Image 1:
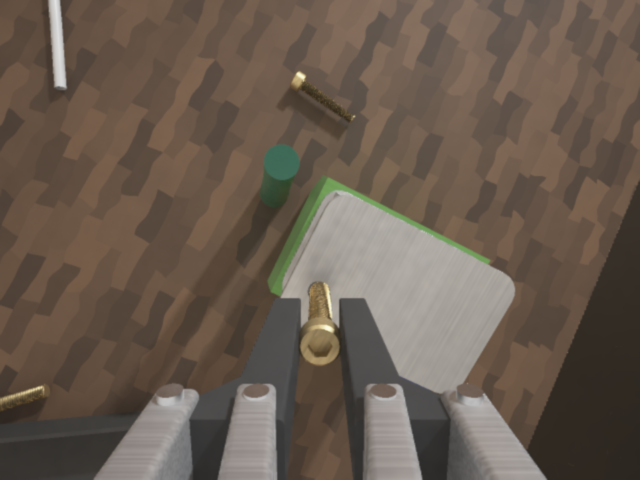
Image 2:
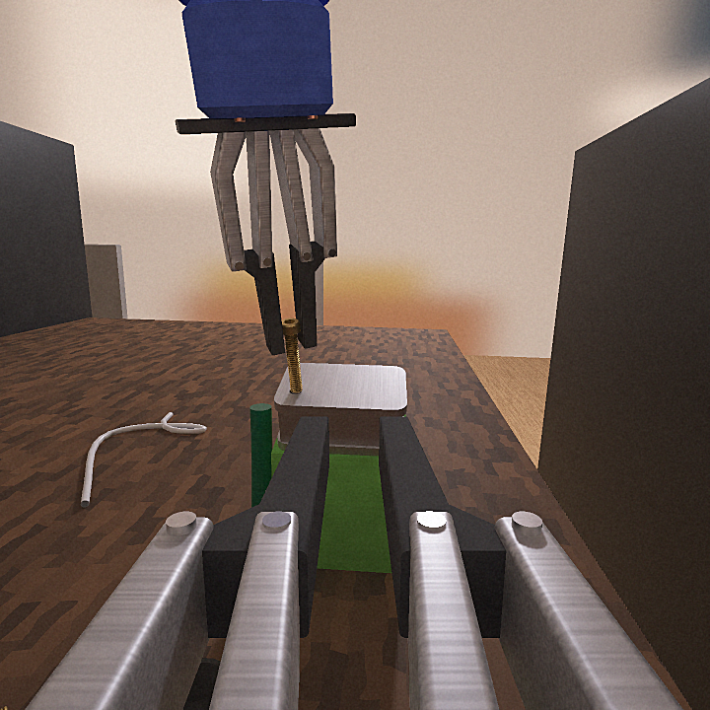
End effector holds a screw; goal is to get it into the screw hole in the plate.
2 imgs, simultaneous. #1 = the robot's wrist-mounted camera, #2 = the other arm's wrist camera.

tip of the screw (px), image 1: x=320, y=290
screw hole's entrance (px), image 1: x=318, y=291
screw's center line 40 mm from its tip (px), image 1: x=320, y=333
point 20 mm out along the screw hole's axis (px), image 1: x=320, y=308
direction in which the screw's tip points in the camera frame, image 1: [0.00, -0.19, 0.98]
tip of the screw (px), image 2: x=296, y=389
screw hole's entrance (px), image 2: x=295, y=390
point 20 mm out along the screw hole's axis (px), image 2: x=293, y=363
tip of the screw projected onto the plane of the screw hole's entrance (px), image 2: x=296, y=390
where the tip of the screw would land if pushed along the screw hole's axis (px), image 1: x=319, y=290

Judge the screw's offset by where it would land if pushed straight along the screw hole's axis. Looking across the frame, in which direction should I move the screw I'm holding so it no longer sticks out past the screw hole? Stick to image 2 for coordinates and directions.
To the left.

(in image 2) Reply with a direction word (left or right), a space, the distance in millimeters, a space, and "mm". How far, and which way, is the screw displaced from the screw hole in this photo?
right 0.7 mm

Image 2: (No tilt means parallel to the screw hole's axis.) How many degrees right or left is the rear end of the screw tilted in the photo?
2° left.

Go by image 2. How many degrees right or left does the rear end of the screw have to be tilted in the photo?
2° right.

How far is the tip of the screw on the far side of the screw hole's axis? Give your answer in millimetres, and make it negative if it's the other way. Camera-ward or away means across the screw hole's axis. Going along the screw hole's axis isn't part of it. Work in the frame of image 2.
0.4

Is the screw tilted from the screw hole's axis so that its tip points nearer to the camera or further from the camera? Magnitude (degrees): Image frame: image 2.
further, 2°
